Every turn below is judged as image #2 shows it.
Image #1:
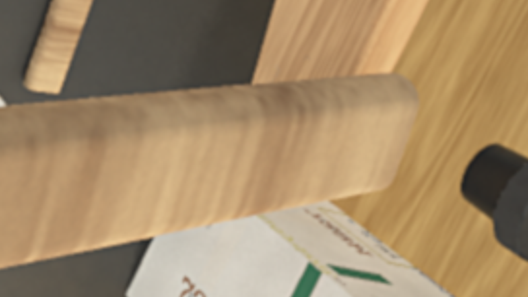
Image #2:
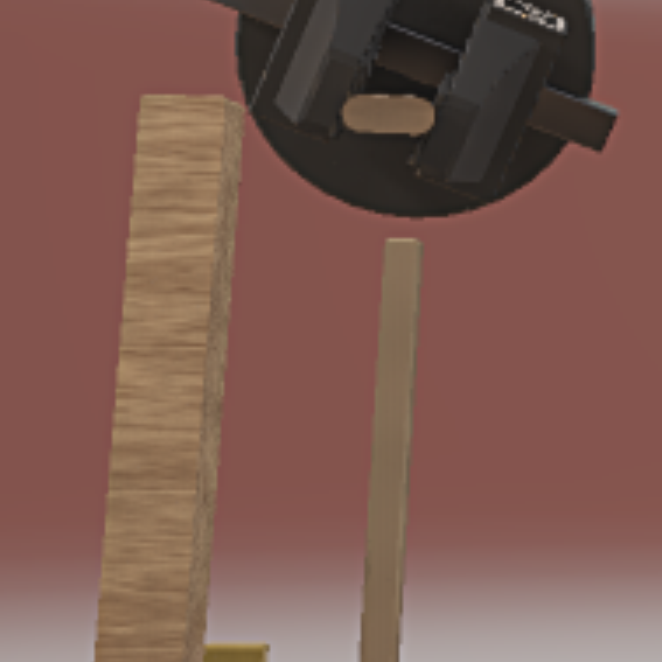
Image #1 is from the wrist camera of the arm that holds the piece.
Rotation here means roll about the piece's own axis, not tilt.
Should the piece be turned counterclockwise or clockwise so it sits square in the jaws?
clockwise
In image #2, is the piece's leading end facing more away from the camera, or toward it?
toward
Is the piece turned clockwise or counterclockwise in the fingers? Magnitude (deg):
18.9° counterclockwise
